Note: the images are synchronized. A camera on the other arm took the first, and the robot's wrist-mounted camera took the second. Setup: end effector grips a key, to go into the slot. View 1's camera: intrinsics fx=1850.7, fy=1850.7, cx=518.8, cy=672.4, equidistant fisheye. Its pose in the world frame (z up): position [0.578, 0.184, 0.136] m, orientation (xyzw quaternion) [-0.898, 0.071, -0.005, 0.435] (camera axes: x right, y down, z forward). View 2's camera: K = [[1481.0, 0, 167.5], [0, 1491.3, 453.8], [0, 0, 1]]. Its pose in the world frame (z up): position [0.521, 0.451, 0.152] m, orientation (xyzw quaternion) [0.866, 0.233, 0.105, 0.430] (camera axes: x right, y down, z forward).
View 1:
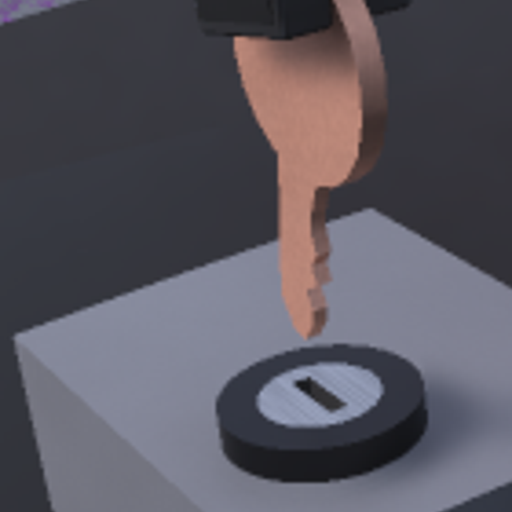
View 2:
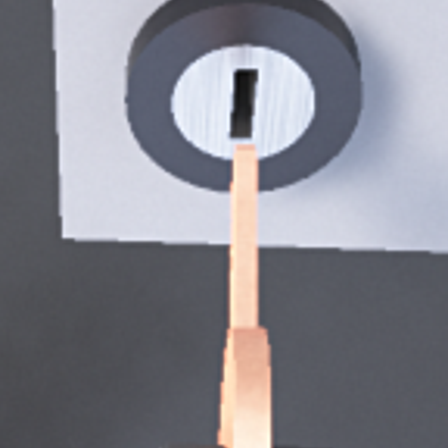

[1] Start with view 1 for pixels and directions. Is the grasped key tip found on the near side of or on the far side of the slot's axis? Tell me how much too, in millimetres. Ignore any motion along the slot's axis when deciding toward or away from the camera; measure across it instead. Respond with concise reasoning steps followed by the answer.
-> View 1: tip at (307, 331), slot at (319, 394)
View 2: tip at (243, 152), slot at (243, 104)
Let g be the gap along the axis, d the offset away from view 1's camera, and s the offset to the right in view 1
s ≈ -0.4 mm
In view 1 it looks 7.3 mm out along the axis: 0.87 g + 0.49 d = 7.3
In view 2 it looks 4.5 mm out along the axis: 0.63 g - 0.66 d + 0.4 s = 4.5
Solving: g = 8.0 mm, d = 0.6 mm
Answer: far side, 0.6 mm
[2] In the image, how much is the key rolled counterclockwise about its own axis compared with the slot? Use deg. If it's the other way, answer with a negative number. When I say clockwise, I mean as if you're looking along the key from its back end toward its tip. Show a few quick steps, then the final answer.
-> Across its tip, its midline runs from (300, 333) to (315, 328)
Matched to the slot, that would run from (300, 333) to (315, 328)
So it's rolled about 0°
Answer: 0
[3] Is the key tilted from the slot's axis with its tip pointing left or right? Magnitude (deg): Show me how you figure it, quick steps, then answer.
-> Tip at (307, 331)
30 mm back along its center line: (305, 102)
If it were straight, that would be at (276, 81)
The difference has a component of 25.8 px right
At about 9.67 px/mm, that's 25.8 / 9.67 = 2.7 mm
Its back end leans asin(2.7 / 30) = 5° that way, so its tip points left
Answer: left, 5°
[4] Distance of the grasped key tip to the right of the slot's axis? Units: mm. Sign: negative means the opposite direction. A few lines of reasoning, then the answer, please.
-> Tip at (307, 331), slot at (319, 394)
Gap along the axis ≈ 8.0 mm
Pushed straight in, it lands at (315, 392)
Its miss has a component of 3.7 px left
Scale that way ≈ 8.73 px/mm
Offset = 3.7 / 8.73 = 0.4 mm
Answer: -0.4
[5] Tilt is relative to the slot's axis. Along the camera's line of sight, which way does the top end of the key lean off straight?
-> Toward the camera
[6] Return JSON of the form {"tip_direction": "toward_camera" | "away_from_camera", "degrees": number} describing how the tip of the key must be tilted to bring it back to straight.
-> {"tip_direction": "toward_camera", "degrees": 11}
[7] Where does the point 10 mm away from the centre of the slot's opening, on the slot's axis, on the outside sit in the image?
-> (309, 317)
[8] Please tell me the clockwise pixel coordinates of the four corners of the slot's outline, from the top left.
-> (291, 383), (309, 376), (348, 405), (330, 413)
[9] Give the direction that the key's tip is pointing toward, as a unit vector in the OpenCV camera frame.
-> [-0.06, 0.66, 0.75]
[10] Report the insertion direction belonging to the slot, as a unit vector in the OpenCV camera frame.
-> [0.05, 0.78, 0.62]
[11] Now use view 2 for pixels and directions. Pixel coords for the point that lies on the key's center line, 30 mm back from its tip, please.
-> (241, 428)
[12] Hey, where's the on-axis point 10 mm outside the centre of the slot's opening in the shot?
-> (244, 171)
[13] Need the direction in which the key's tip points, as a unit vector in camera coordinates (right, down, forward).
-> [0.03, -0.90, 0.43]
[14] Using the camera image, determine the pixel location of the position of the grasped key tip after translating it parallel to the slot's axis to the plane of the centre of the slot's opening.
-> (243, 98)
